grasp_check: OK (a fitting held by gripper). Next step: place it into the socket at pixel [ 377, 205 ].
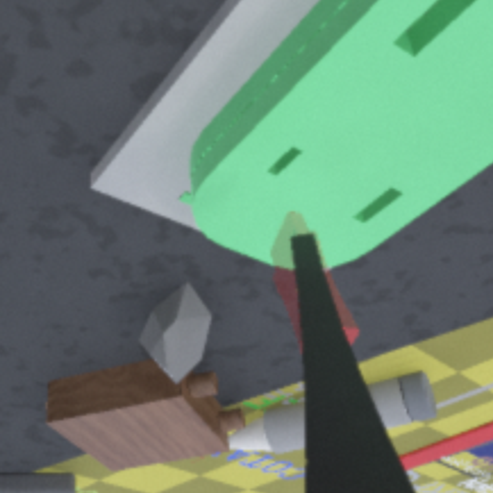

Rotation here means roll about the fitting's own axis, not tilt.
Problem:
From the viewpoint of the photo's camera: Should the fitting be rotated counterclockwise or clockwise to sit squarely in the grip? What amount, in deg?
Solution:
26.2 deg counterclockwise

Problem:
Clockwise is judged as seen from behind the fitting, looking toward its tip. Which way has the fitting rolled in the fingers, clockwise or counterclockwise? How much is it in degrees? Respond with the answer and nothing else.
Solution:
26.2 deg clockwise
